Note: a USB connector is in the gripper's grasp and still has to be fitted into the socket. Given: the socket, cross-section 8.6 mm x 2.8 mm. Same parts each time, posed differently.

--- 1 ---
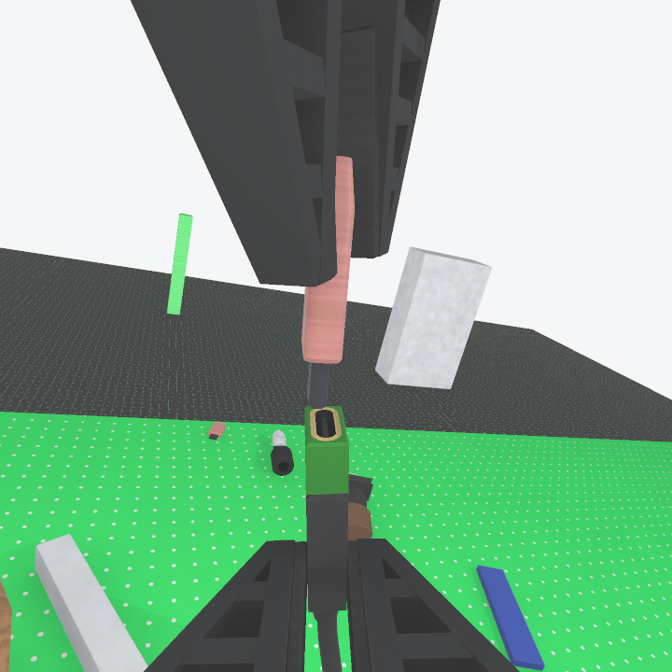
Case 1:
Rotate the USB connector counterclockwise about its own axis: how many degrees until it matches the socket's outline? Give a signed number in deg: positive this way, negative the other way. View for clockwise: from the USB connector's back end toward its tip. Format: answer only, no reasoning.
-0.5
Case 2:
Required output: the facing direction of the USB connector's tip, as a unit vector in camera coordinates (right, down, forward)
[-0.08, 0.98, 0.18]

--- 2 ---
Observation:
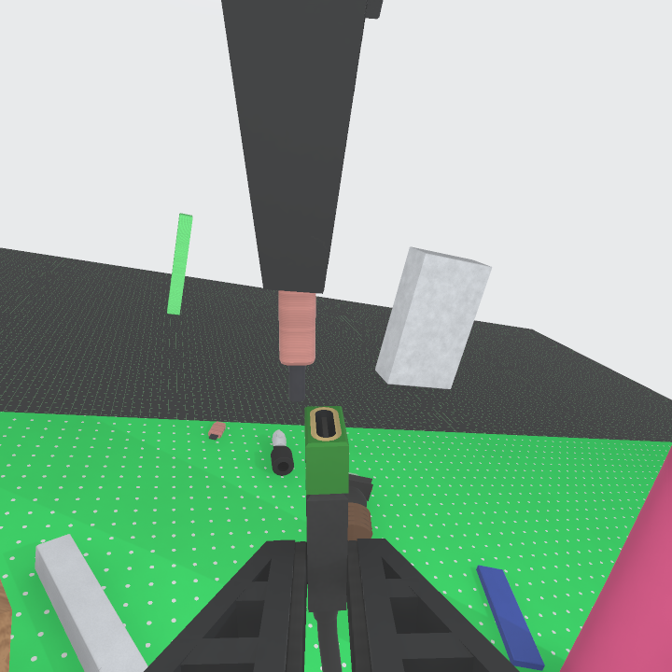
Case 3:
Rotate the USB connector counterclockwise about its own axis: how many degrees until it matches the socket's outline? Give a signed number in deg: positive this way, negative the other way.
-1.5
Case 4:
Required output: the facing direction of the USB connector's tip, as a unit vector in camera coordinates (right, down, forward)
[-0.02, 0.95, 0.32]

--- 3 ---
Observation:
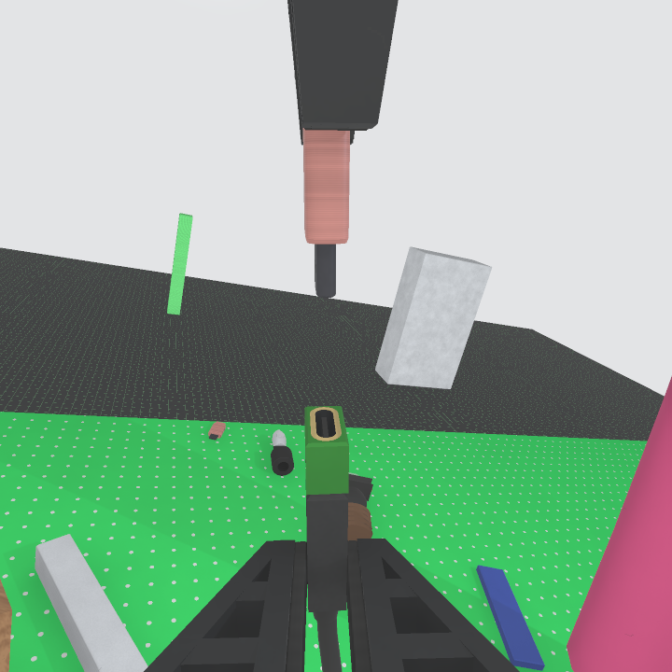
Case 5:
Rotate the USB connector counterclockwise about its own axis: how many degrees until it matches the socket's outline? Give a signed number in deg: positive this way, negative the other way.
0.0
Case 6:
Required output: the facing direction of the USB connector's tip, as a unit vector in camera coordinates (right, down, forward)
[0.00, 0.95, 0.32]

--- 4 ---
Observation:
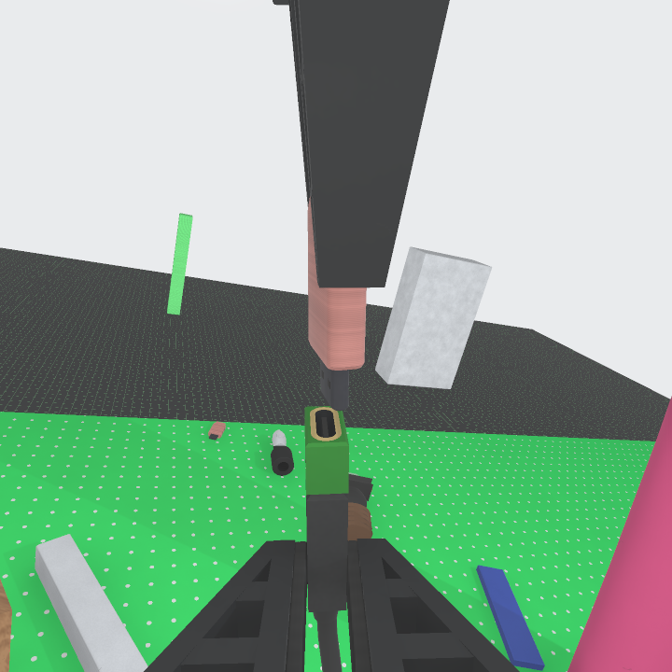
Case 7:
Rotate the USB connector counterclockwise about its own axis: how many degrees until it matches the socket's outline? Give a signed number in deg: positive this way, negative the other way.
-11.2
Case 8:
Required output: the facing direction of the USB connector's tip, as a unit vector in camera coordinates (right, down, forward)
[-0.01, 0.96, 0.29]

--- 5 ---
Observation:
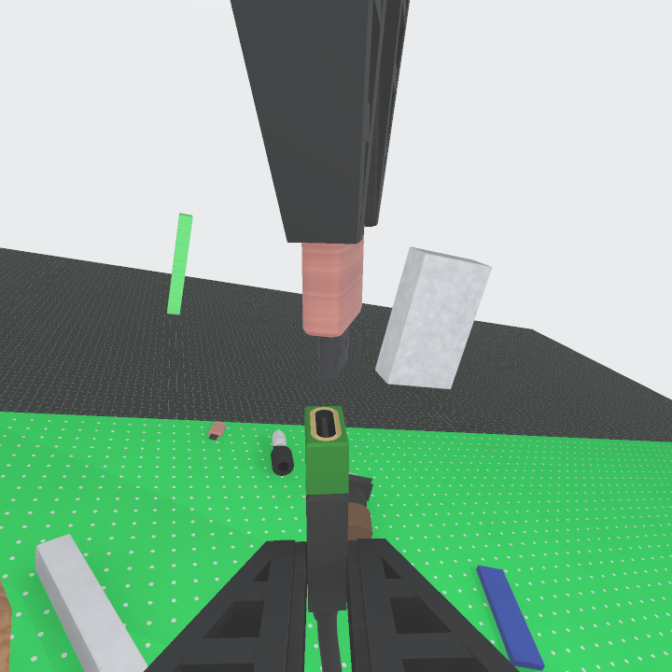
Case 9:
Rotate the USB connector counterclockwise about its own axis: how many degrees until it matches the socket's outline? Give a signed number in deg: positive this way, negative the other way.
+20.0
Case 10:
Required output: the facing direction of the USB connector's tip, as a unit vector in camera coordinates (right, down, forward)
[-0.01, 0.94, 0.35]

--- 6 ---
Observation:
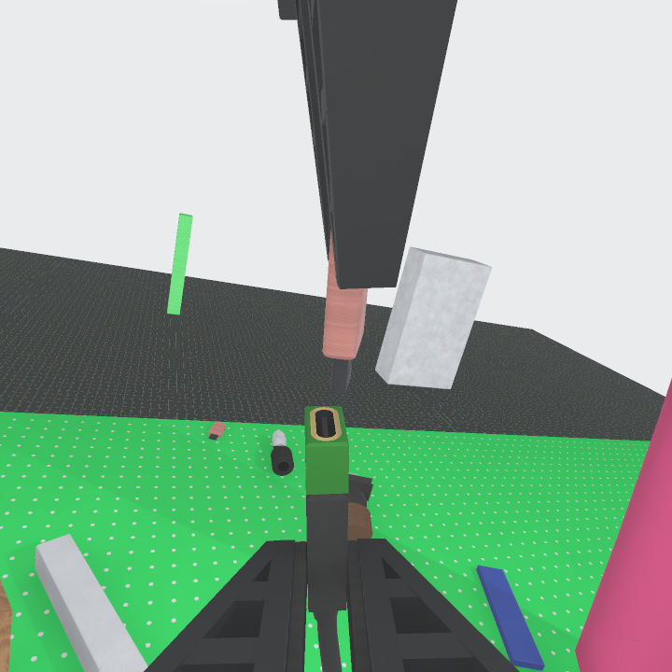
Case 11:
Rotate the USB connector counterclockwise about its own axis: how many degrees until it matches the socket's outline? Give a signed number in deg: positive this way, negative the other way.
+13.1
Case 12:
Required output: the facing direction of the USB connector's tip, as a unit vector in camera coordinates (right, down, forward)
[-0.07, 0.94, 0.33]
